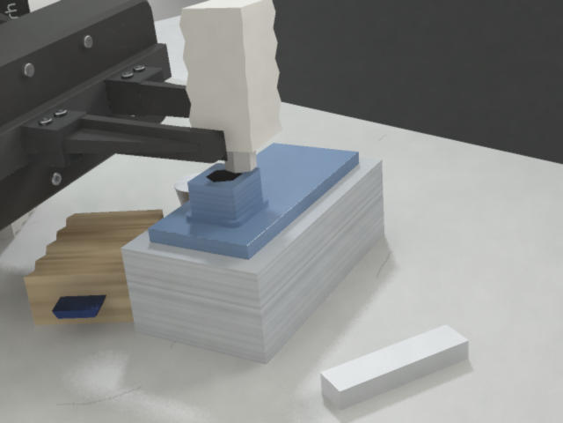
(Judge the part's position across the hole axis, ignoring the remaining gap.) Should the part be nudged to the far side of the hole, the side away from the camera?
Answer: No
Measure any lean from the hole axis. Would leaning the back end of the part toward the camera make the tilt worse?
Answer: No
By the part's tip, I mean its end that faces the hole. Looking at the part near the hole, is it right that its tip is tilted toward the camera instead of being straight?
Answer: Yes
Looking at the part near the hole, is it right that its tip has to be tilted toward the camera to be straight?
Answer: No
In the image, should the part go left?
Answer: Yes
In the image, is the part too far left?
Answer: No
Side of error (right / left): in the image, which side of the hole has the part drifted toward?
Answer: Right
